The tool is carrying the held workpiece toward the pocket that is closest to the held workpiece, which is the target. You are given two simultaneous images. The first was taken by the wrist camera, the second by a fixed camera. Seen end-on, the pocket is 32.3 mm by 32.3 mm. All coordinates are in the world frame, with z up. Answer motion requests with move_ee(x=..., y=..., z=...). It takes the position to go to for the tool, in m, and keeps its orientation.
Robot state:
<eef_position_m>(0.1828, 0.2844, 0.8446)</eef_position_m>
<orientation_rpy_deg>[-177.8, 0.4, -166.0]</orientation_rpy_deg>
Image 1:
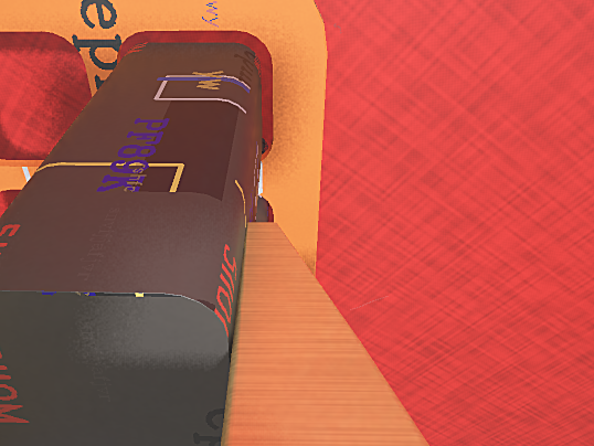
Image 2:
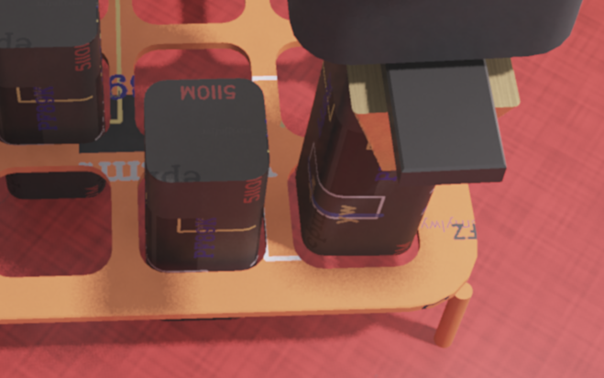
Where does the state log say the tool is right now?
(0.1828, 0.2844, 0.8446)
